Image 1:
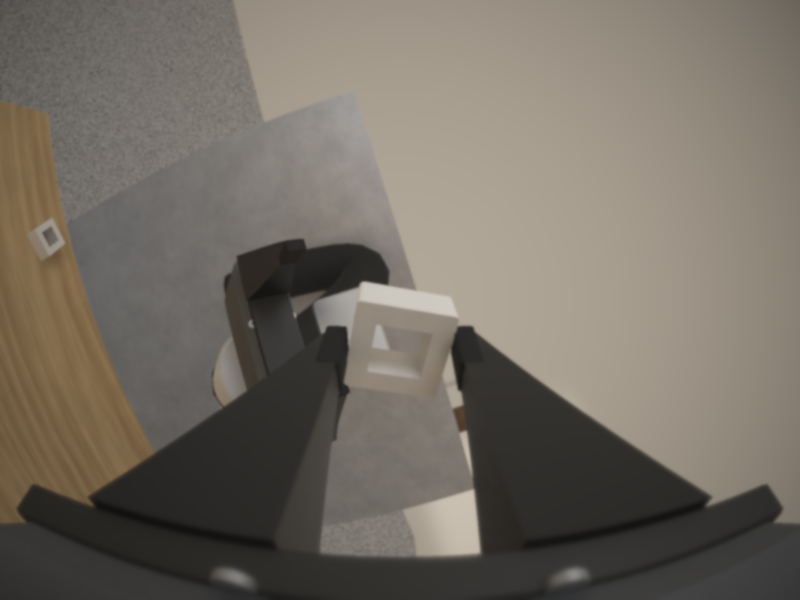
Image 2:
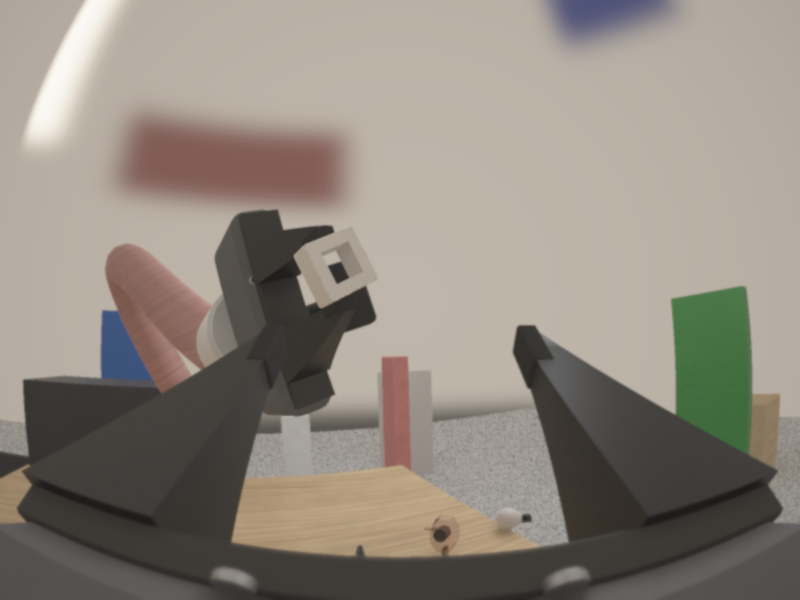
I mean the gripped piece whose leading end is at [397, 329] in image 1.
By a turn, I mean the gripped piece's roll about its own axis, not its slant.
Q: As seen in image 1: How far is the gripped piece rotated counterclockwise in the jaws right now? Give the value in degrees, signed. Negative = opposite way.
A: -11.4
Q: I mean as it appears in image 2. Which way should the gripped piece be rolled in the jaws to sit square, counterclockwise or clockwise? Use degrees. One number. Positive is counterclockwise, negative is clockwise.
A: -11.4
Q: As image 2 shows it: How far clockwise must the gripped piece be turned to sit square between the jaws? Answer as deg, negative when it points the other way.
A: +11.4
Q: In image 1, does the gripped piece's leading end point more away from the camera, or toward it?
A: Away
